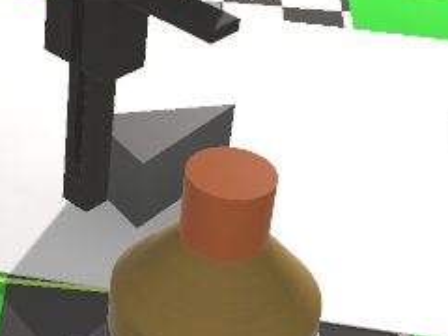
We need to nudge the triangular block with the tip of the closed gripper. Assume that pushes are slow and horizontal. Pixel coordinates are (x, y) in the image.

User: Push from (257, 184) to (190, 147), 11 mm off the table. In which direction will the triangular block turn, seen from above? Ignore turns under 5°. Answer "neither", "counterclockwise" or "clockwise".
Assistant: counterclockwise
